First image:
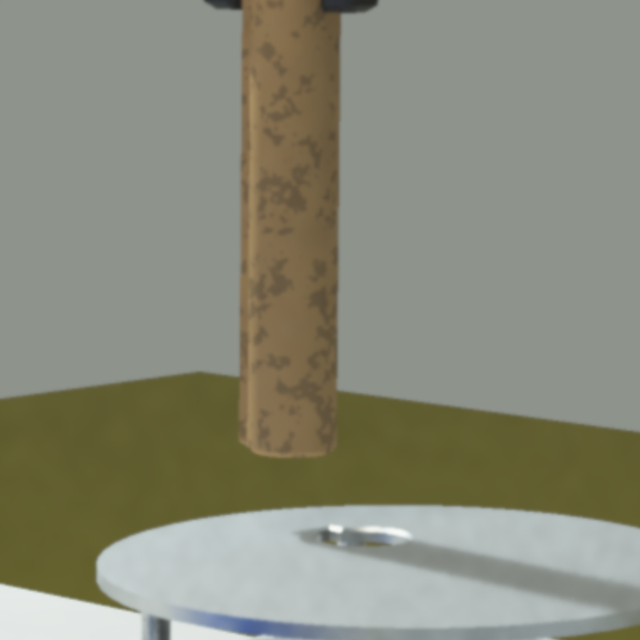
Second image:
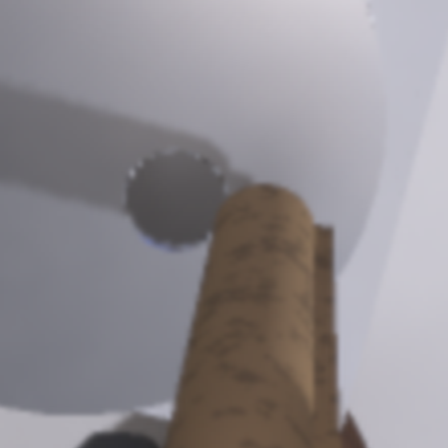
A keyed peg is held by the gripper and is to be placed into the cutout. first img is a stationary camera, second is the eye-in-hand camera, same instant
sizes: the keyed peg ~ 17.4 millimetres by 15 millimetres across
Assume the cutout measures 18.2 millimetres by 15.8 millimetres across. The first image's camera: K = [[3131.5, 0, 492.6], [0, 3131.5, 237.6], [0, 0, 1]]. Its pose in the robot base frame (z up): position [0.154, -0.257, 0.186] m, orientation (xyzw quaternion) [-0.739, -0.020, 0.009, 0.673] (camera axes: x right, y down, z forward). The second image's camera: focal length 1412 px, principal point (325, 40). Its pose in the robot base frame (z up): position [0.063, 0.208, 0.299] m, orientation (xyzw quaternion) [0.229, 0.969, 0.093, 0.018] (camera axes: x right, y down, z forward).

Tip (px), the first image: (292, 451)
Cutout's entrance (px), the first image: (362, 536)
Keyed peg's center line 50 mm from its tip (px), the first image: (294, 155)
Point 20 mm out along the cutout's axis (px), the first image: (363, 418)
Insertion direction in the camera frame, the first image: [-0.01, 1.00, 0.09]
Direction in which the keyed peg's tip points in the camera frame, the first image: [-0.01, 1.00, 0.09]
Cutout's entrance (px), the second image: (175, 201)
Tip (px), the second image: (264, 230)
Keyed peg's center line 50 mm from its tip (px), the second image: (248, 372)
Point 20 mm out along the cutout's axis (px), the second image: (161, 243)
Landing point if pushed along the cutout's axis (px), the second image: (267, 203)
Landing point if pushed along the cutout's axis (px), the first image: (291, 527)
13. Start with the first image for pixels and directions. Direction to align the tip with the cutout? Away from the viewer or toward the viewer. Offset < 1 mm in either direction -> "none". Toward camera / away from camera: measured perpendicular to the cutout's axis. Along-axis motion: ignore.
Toward
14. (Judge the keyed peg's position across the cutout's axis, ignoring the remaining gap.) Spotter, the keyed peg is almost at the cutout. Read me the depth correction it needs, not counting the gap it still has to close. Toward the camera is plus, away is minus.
+8.0 mm
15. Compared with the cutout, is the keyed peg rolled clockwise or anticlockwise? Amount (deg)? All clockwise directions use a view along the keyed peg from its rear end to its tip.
Anticlockwise, 9°
